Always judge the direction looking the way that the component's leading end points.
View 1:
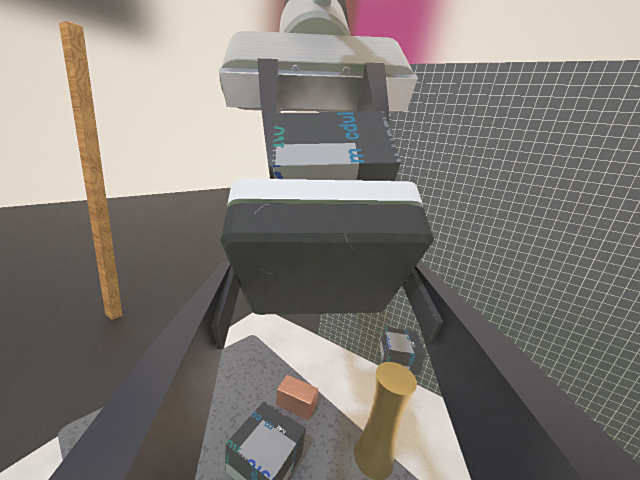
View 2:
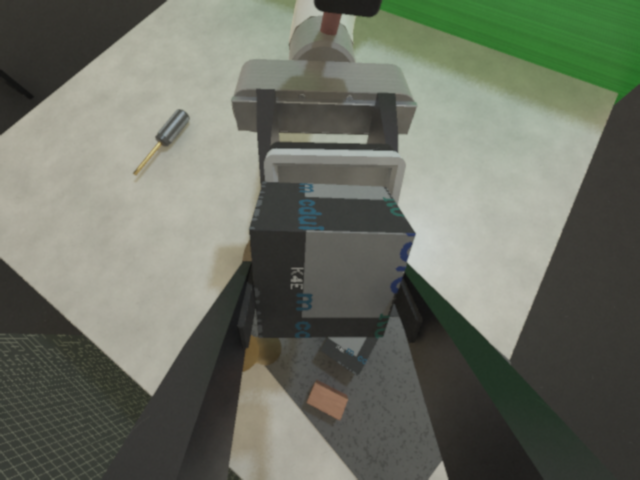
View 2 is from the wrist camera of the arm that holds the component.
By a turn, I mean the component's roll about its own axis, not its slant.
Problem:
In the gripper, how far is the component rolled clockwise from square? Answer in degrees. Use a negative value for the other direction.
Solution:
2
